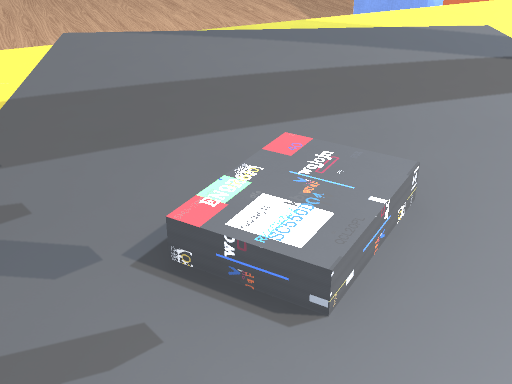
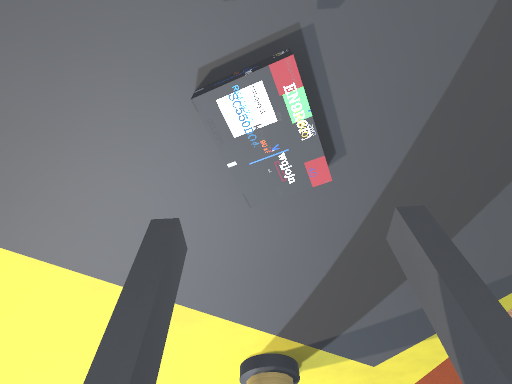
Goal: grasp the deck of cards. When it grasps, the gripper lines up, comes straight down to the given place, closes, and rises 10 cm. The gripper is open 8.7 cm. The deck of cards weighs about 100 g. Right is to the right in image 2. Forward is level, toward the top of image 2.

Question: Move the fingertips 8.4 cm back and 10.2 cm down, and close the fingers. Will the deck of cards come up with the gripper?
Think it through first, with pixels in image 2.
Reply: Open fingertips: (218, 220) and (318, 215)
Their height above the table: 1.0 cm
Way in: clear.
Between the pads: nothing. They close 1.1 cm to the side of it.
Answer: No
